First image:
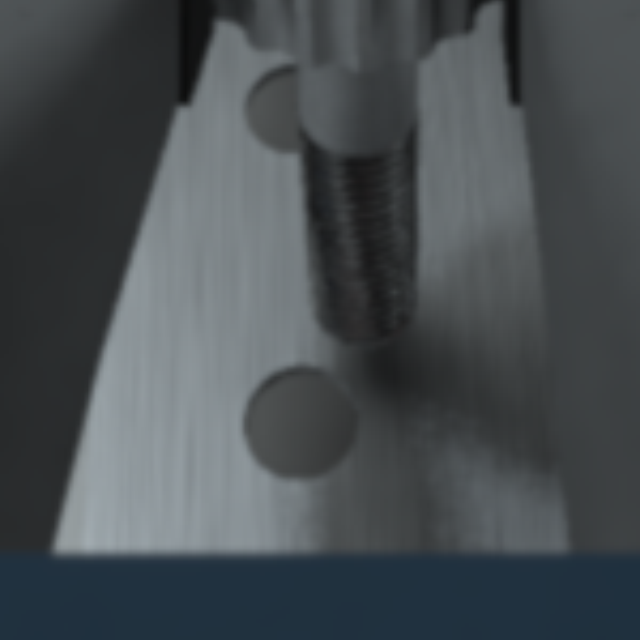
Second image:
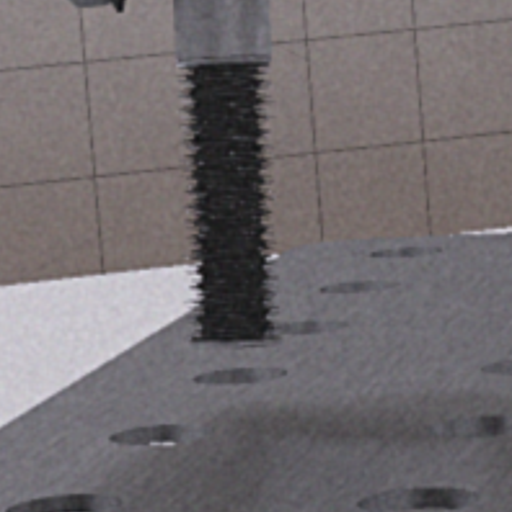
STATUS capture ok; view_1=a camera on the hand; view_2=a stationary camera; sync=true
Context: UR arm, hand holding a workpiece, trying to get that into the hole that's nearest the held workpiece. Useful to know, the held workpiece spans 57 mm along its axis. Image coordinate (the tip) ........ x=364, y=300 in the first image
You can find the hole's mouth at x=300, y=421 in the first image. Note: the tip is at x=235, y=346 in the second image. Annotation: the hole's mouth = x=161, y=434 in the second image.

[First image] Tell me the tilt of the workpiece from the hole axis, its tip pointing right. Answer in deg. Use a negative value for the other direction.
-1

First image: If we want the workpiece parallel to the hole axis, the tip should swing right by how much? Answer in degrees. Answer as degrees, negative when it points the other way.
1

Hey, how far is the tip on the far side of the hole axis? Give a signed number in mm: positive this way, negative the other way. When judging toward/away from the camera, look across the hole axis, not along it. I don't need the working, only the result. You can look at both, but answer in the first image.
7.3

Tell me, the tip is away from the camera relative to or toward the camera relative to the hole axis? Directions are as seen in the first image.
away

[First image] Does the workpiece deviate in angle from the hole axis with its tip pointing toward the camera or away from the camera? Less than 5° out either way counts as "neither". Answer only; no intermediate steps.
toward

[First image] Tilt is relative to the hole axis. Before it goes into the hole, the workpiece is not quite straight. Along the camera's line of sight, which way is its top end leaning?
Away from the camera

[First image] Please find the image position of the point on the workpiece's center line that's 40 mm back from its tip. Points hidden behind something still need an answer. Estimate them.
x=355, y=13

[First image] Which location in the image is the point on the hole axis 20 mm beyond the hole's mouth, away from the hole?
x=289, y=326

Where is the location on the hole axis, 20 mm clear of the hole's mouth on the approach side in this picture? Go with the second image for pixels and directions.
x=143, y=233

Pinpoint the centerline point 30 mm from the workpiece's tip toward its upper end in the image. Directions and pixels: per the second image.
x=223, y=47

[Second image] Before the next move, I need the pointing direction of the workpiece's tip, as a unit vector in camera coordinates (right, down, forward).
[0.04, 1.00, -0.03]

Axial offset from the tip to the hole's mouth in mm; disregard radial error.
7.3 mm

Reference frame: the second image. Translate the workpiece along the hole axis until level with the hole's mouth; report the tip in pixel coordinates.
x=240, y=417

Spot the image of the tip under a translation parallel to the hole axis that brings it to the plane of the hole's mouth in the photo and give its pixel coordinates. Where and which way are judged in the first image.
x=365, y=334

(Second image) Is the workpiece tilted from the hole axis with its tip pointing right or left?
left

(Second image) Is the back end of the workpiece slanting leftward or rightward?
It slants rightward.
